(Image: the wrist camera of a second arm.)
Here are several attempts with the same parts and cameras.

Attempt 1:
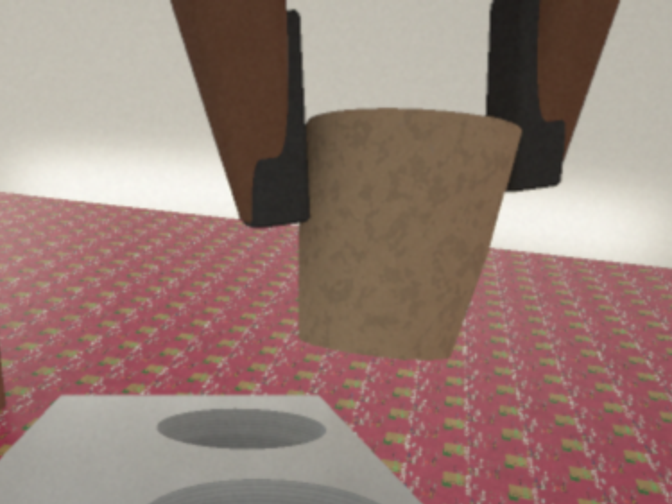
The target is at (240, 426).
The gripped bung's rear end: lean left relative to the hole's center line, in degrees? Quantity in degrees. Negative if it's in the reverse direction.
-5.3
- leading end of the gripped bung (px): (372, 345)

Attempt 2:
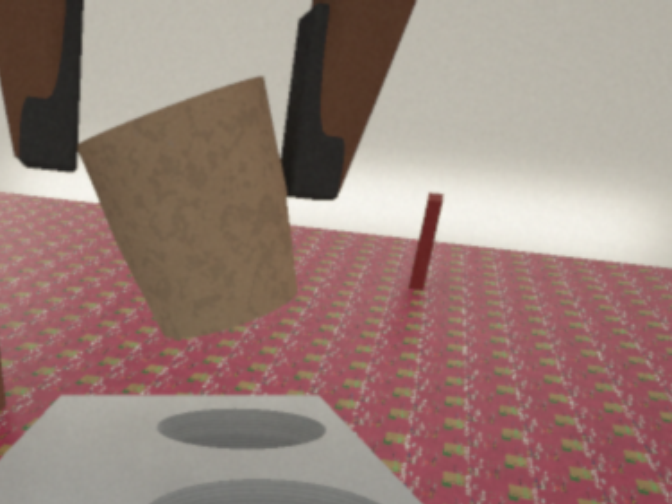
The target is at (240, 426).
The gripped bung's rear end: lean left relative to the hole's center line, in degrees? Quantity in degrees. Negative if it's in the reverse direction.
17.7
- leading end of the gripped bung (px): (228, 310)
